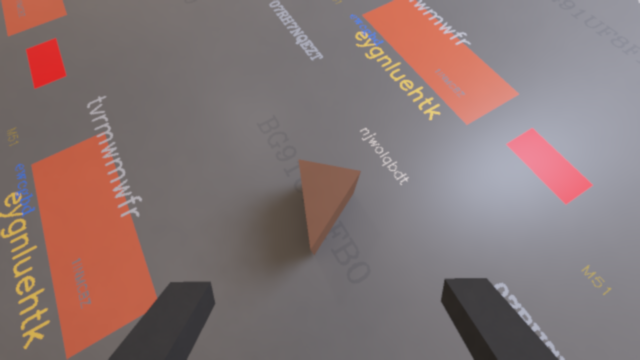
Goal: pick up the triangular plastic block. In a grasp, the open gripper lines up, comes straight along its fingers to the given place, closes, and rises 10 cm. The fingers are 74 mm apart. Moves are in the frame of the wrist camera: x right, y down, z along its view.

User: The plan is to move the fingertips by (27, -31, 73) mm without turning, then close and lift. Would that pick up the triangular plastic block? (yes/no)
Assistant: no
